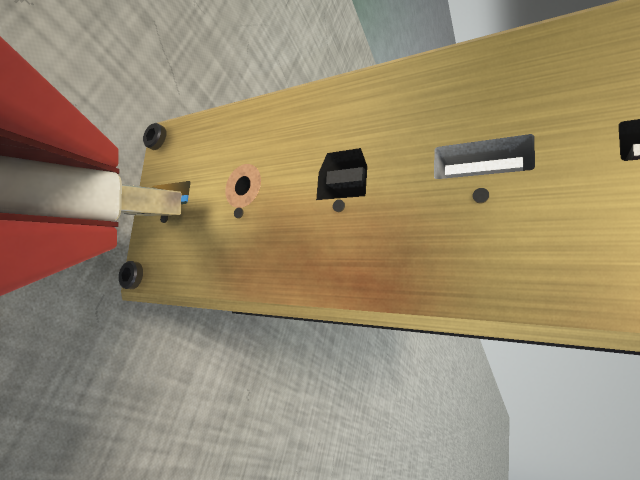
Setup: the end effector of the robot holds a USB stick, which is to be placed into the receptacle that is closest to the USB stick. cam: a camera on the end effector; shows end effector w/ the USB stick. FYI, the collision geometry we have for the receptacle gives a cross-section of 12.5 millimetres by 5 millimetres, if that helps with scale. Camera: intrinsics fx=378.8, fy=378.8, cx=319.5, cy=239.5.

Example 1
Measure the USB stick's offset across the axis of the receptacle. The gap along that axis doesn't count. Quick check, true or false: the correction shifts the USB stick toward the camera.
False
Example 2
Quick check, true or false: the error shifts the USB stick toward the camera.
True
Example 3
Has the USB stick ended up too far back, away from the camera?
No
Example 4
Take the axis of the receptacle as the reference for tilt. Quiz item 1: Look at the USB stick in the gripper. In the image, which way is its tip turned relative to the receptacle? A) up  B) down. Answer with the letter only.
A
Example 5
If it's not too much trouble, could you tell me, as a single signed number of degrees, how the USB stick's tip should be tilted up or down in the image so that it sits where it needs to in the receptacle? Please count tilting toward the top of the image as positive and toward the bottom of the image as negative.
-12°
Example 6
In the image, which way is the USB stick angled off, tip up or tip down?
Tip up
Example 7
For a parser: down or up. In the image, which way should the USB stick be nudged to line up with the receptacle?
up
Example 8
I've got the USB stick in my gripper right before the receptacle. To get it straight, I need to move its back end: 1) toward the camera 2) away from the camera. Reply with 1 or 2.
1
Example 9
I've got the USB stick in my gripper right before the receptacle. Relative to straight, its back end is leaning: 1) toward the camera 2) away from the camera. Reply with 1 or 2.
2
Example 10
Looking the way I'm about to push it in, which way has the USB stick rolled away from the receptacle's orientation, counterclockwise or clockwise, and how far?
Clockwise, 3°.
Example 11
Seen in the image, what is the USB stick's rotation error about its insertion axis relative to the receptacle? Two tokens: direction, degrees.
clockwise 3
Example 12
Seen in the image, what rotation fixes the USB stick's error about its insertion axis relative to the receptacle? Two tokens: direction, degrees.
anticlockwise 3
